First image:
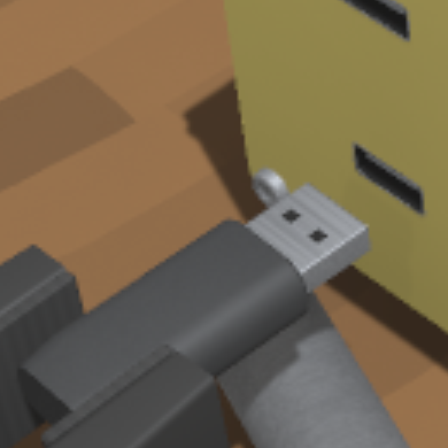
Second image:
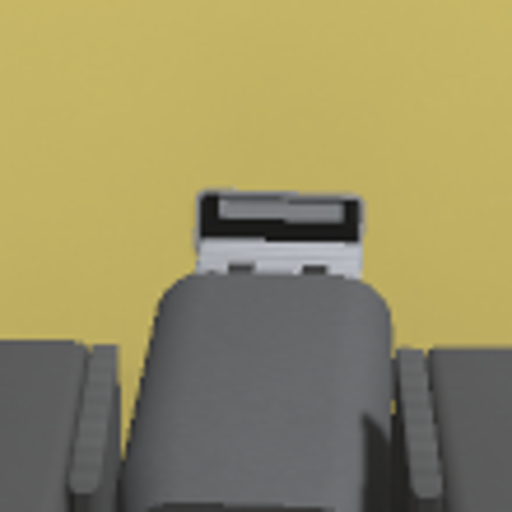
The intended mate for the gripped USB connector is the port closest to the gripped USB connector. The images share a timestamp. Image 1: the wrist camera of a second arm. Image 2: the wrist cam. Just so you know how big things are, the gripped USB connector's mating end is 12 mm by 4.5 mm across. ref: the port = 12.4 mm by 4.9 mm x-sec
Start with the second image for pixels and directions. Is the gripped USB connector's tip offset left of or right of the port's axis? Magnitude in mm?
Right, 0.1 mm
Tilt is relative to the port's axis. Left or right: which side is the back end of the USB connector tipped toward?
Left
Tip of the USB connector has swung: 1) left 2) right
2
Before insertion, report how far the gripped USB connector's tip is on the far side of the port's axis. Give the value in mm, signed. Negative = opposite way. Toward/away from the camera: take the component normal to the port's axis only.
0.0
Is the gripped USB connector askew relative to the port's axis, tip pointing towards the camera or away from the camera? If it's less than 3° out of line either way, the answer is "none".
none
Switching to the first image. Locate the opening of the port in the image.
(388, 179)
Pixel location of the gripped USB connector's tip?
(339, 215)
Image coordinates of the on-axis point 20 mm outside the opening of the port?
(276, 262)
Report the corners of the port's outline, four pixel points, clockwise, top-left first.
(354, 143), (420, 188), (422, 214), (357, 169)
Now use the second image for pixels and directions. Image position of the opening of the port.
(279, 226)
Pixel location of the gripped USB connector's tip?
(280, 268)
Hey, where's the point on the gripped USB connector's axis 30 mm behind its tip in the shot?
(260, 448)
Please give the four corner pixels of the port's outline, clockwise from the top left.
(200, 193), (361, 199), (357, 258), (198, 252)
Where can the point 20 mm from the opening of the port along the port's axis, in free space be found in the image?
(280, 327)
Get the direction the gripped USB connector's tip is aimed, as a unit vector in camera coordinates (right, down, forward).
[0.08, -0.45, 0.89]
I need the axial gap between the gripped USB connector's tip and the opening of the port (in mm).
8.9 mm
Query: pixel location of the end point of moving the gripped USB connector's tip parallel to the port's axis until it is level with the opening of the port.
(280, 225)
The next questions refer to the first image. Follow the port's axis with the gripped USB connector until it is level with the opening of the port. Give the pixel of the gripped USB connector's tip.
(388, 179)
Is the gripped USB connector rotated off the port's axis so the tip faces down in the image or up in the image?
Down
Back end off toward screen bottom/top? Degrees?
Toward screen top, 1.8°
